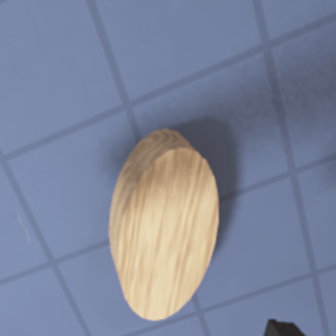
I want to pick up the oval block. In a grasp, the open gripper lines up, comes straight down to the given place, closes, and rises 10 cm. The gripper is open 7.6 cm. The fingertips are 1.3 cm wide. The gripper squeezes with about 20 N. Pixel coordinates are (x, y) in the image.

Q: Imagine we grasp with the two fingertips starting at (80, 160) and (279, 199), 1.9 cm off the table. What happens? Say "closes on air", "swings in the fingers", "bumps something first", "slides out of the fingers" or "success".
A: success
